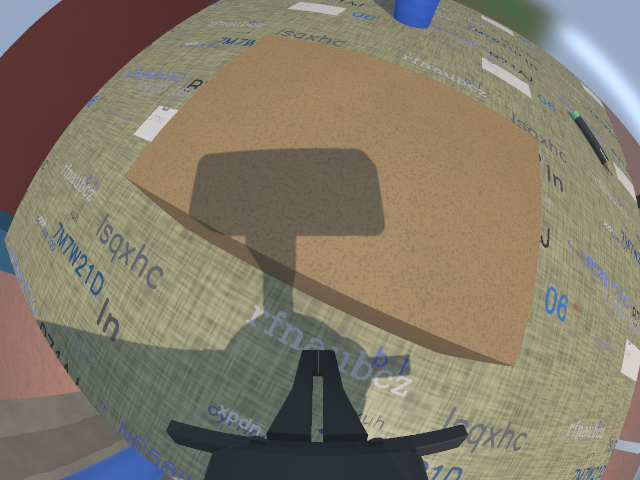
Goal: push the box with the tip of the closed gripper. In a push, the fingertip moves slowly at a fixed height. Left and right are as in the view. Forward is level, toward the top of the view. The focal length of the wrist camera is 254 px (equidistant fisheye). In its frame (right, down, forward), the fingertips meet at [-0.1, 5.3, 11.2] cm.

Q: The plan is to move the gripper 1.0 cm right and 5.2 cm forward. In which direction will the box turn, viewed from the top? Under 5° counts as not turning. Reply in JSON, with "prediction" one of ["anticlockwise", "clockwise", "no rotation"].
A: {"prediction": "no rotation"}

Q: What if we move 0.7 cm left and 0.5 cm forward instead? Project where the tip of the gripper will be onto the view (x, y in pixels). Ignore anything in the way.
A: [302, 342]

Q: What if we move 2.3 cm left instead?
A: [270, 351]

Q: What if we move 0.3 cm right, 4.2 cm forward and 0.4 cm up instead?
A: [325, 265]
